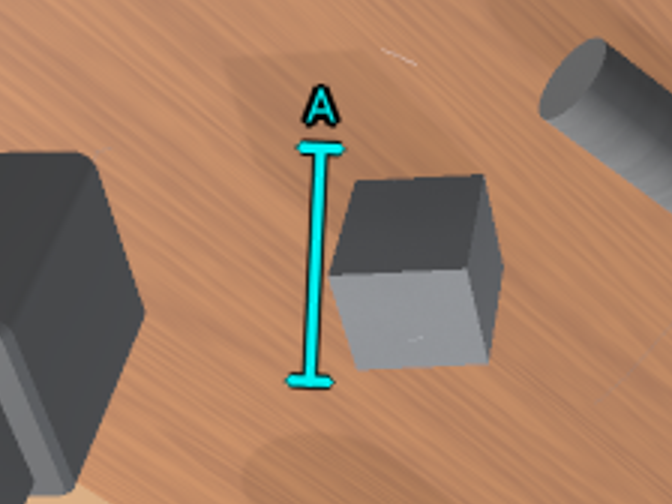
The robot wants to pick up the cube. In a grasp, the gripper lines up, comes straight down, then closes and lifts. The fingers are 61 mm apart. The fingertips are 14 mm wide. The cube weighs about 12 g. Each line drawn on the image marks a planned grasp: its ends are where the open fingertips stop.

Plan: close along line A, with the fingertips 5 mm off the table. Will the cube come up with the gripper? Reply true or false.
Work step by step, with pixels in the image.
Open fingertips: (309, 381) and (320, 148)
Way in: clear.
The fingers overlap it by 18 mm from their tips.
They meet a corner or a slope.
That's too steep for friction to hold.
Answer: false
